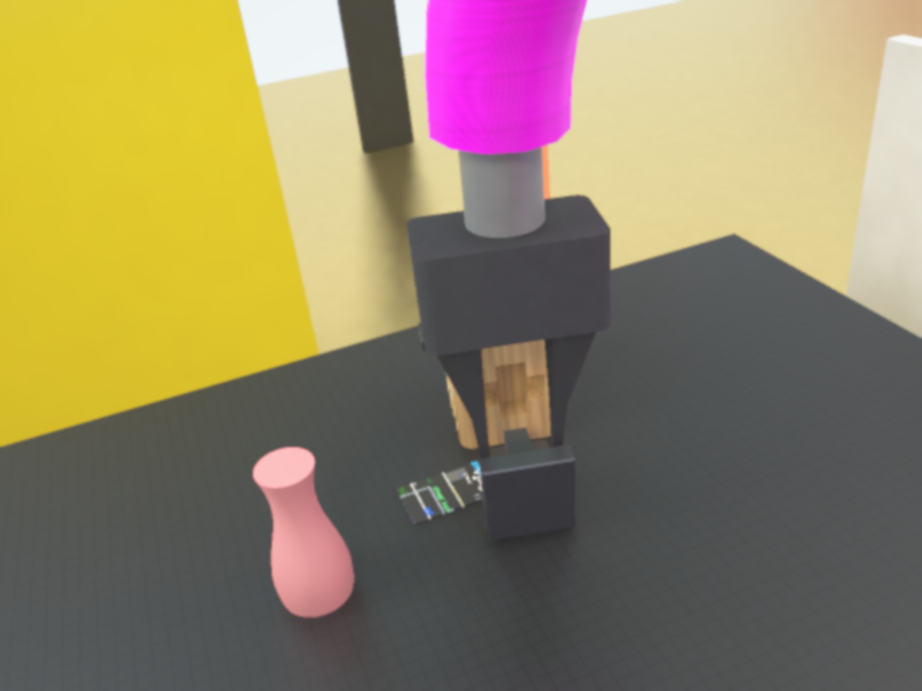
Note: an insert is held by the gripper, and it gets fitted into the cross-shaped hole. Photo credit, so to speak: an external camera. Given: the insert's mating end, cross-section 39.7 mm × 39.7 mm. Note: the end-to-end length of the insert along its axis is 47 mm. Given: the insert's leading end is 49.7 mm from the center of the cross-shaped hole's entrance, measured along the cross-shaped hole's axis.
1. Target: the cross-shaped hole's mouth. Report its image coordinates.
(512, 391)

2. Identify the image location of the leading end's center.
(516, 452)

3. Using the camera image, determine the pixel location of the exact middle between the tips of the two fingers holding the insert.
(522, 479)

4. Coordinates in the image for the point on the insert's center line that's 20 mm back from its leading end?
(522, 472)

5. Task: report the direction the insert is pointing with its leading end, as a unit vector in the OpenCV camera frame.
[-0.13, -0.52, 0.84]

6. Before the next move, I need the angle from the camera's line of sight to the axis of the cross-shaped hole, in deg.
36

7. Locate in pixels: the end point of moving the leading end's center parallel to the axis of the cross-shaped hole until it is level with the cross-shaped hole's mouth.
(504, 408)

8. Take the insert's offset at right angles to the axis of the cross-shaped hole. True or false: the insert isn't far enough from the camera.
False

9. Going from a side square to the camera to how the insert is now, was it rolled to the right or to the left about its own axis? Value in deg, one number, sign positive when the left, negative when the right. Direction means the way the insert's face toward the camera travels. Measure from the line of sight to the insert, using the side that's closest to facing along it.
-10

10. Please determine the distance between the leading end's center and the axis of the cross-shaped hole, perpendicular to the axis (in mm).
15.3
